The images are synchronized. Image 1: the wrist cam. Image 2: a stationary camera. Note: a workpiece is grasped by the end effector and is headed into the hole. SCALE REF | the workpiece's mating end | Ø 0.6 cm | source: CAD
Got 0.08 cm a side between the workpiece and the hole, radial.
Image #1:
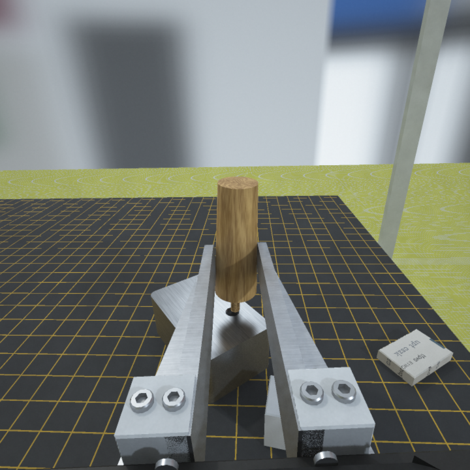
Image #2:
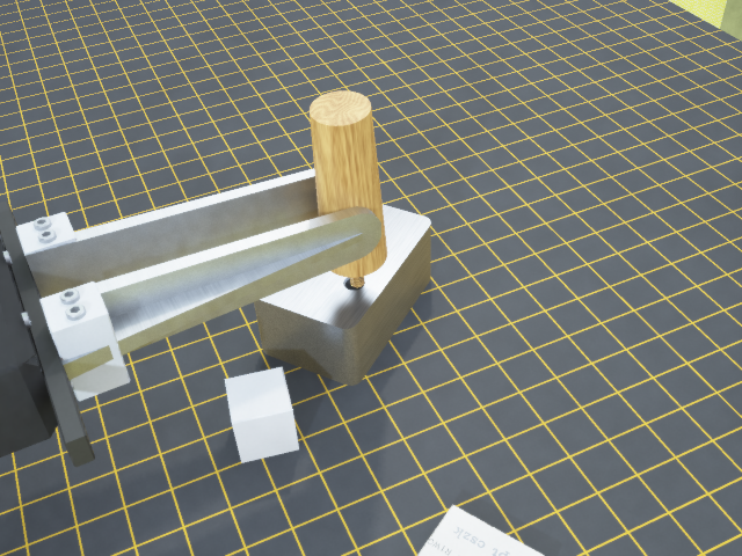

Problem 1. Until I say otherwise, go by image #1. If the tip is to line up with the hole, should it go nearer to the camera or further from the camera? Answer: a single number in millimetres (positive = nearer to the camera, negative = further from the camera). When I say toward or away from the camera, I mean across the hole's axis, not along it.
+0.7
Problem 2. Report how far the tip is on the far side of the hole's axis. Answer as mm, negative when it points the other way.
+0.7
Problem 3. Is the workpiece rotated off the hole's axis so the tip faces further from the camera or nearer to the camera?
further
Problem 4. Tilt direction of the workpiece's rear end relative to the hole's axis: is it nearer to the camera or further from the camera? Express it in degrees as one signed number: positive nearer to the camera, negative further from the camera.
+2.3
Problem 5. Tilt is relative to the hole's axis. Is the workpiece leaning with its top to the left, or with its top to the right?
Top to the right
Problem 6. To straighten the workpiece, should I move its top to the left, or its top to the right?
Top to the left
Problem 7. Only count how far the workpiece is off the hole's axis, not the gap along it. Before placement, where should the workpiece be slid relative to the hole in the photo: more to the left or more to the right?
It should be slid more to the left.
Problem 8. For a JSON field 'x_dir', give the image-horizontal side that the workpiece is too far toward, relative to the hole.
right
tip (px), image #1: (235, 309)
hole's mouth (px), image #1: (232, 311)
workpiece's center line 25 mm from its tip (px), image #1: (235, 277)
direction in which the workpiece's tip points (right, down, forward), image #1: [-0.01, 0.88, 0.47]
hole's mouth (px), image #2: (354, 282)
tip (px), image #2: (357, 282)
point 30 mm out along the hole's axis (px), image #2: (349, 225)
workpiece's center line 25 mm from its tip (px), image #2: (353, 237)
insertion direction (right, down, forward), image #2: [0.04, 0.74, 0.67]
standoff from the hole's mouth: 1.2 mm
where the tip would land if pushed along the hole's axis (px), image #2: (357, 284)
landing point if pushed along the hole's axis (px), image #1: (235, 310)
